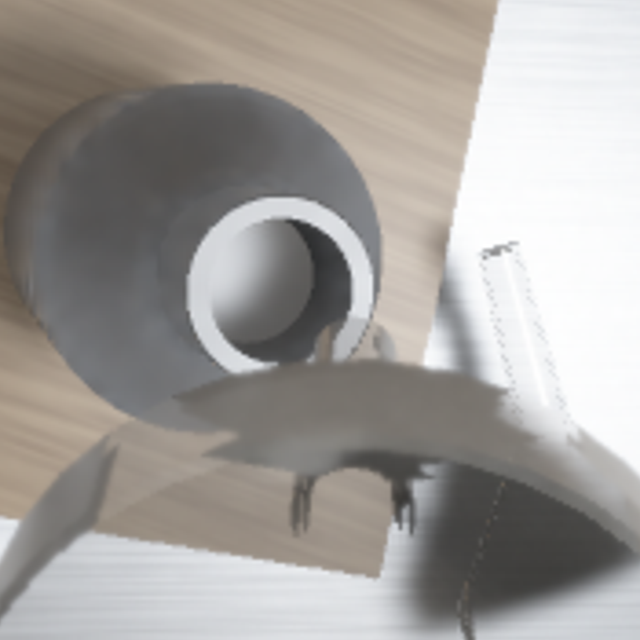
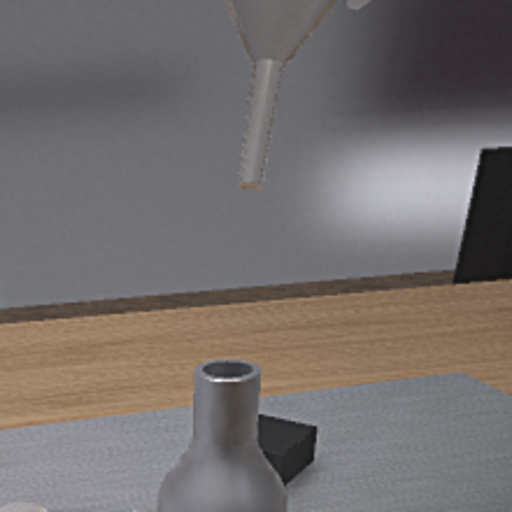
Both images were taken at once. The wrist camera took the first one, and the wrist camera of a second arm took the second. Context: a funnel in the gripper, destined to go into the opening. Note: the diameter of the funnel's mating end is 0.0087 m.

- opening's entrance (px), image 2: (227, 369)
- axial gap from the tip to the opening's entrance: 52.3 mm
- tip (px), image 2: (249, 187)
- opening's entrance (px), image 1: (281, 291)
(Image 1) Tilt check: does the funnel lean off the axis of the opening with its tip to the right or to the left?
right
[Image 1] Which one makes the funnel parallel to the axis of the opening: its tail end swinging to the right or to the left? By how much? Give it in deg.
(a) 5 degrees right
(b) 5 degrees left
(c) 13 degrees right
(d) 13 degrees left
c
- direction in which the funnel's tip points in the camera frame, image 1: [0.01, -0.32, 0.95]
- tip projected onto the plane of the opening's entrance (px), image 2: (238, 367)
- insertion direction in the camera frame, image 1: [-0.22, -0.07, 0.97]
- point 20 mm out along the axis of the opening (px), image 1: (320, 309)
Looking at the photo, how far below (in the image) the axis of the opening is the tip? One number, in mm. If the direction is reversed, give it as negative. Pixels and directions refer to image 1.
0.7
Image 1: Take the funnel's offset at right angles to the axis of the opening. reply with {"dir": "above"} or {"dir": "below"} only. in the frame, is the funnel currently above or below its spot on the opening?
{"dir": "below"}
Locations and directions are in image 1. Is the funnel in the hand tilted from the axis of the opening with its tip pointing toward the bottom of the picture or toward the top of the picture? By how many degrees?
up, 14 degrees
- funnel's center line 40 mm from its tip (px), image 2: (275, 24)
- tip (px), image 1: (354, 356)
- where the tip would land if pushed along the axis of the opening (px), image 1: (244, 298)
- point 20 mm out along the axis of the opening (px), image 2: (231, 305)
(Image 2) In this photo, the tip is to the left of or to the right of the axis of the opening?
right
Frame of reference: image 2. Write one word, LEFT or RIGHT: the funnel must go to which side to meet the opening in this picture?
LEFT
